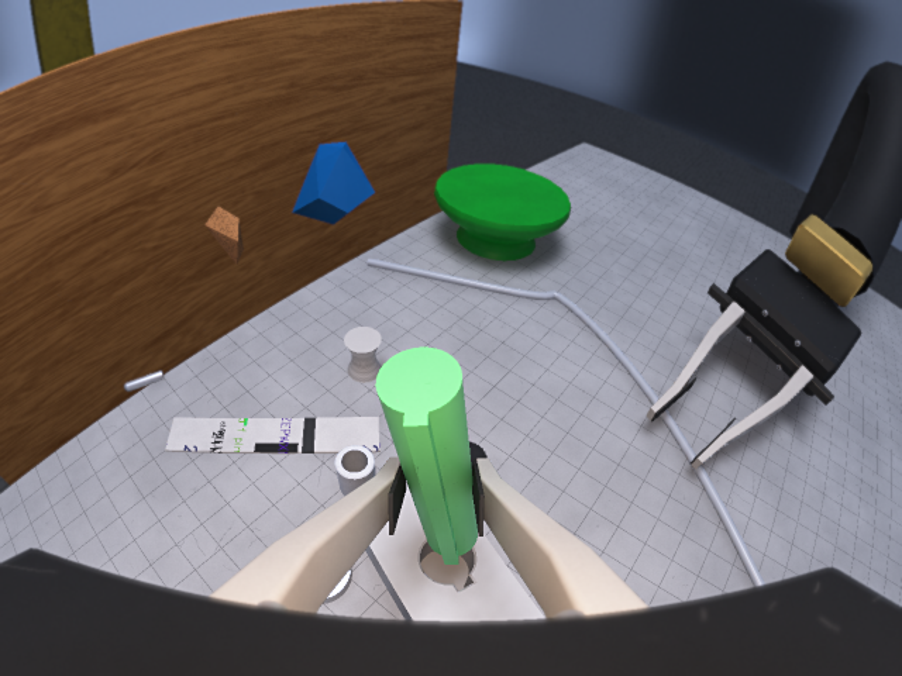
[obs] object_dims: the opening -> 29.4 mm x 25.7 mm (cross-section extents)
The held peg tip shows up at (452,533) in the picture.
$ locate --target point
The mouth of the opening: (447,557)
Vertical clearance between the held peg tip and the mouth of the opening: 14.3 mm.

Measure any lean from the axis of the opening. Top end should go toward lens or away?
away
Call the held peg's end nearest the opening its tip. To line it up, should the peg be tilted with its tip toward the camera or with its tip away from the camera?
Tilt it 3° with its tip toward the camera.
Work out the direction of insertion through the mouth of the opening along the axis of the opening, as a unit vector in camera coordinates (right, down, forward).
[-0.09, 0.72, 0.69]
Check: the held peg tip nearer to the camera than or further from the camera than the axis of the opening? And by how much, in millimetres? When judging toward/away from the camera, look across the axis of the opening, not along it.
Further, 7 mm
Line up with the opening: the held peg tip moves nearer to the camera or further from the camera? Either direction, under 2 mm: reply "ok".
Nearer
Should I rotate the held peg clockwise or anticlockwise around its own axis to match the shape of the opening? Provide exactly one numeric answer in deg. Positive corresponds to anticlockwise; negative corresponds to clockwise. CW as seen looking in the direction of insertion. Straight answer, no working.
32
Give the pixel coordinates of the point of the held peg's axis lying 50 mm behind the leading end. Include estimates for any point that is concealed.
(440,481)
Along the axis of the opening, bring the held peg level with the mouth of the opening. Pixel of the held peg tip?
(449,544)
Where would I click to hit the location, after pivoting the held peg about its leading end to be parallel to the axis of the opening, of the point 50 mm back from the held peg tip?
(464,480)
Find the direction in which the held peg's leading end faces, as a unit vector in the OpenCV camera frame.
[0.08, 0.71, 0.70]
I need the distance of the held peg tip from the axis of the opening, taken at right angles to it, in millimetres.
7 mm
